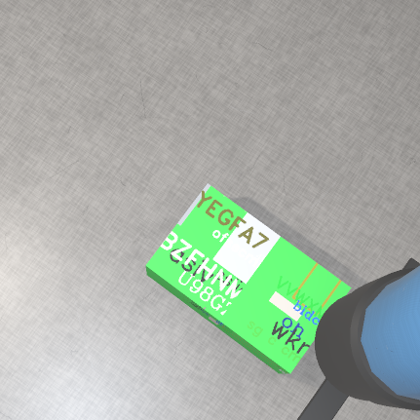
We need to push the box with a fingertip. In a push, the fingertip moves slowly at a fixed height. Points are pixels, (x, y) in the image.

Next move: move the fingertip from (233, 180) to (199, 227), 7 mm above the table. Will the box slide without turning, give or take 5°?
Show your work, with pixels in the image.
In the image, it goes mostly down.
The center of mass is at (244, 281). Projected to the push's height, it's at (241, 284).
The push's line passes left of the center of mass.
Pushing down, left of the center of mass, turns it counterclockwise.
Answer: No.
